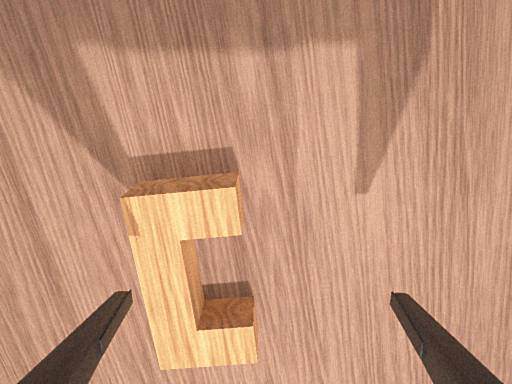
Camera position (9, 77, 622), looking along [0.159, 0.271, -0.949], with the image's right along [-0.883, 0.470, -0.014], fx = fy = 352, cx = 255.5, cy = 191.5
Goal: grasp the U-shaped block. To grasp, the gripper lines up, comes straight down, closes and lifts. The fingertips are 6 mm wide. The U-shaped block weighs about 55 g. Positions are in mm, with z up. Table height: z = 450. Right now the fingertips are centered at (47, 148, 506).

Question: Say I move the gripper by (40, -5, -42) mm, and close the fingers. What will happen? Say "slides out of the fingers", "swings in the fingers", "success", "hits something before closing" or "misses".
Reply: success
